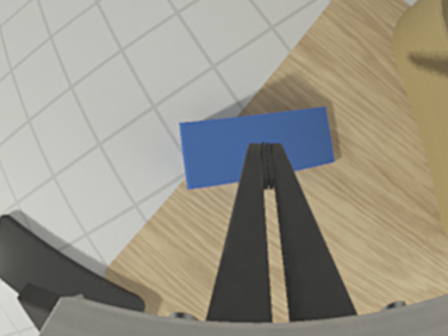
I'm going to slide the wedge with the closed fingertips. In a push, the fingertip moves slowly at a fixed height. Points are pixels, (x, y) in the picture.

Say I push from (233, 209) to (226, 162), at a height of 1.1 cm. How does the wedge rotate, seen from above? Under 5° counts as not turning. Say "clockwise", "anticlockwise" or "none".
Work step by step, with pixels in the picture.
In the picture, it goes mostly up.
The center of mass is at (242, 148).
The push's line passes left of the center of mass.
Pushing up, left of the center of mass, turns it clockwise.
Answer: clockwise
